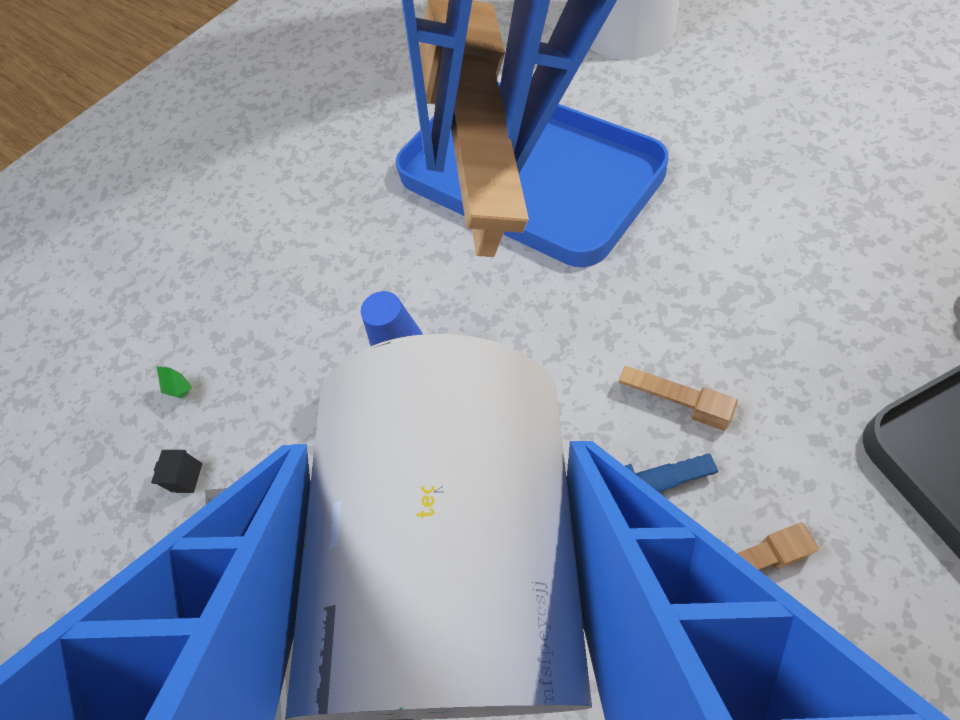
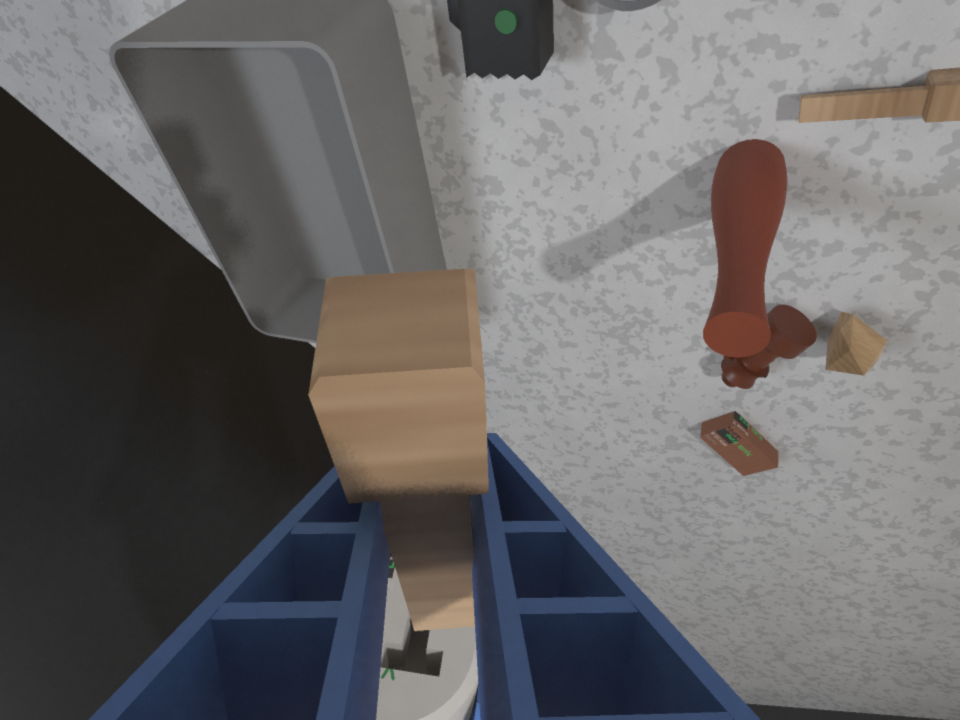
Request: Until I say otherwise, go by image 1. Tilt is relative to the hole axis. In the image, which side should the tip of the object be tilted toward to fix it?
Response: Left
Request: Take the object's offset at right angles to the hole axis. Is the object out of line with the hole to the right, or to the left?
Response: right
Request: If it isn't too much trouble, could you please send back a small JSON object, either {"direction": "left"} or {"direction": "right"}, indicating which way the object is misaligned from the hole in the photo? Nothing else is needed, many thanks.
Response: {"direction": "right"}
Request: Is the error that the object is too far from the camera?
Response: No
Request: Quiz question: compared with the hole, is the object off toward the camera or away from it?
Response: Toward it
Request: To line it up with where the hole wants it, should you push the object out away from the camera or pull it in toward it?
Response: Push out
